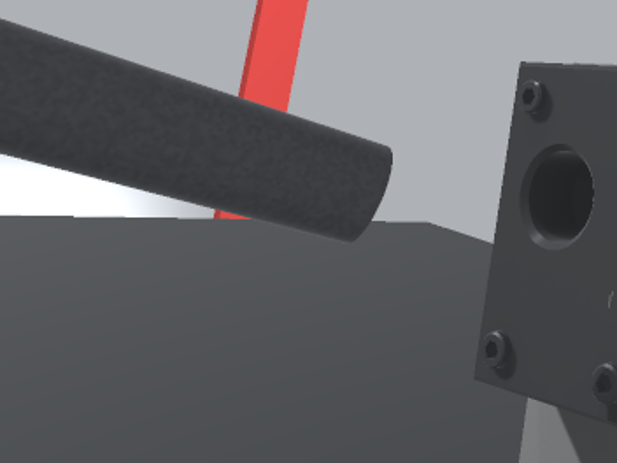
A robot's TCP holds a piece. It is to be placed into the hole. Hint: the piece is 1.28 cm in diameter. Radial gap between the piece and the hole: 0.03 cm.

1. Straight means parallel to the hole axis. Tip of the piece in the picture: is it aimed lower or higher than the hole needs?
lower
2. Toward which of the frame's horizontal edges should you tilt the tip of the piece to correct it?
Toward the top edge
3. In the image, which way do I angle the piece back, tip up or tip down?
Tip up
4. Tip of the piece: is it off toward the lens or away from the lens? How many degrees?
Toward the lens, 15°
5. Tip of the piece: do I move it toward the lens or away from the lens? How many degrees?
Away from the lens, 15°
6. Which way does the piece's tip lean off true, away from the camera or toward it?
Toward
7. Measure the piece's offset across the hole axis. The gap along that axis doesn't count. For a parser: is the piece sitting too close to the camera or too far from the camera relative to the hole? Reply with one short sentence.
It is too far from the camera.
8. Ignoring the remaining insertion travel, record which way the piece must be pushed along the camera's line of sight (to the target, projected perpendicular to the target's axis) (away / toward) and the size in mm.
Toward, 7.0 mm
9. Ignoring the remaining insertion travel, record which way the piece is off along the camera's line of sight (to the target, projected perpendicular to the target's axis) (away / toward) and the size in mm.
Away, 7.0 mm
